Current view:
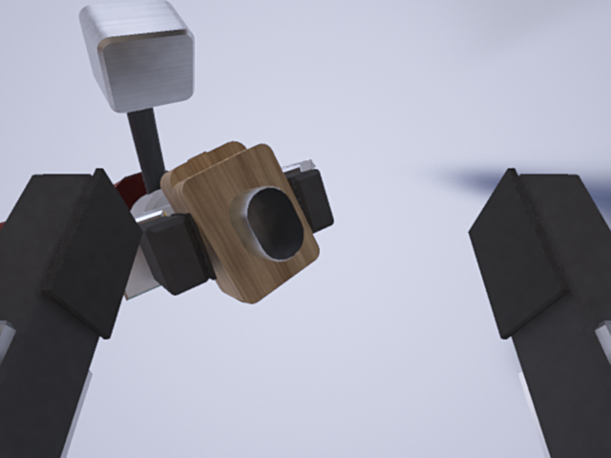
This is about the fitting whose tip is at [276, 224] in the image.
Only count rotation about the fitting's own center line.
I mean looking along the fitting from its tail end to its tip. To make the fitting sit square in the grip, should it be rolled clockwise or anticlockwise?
anticlockwise
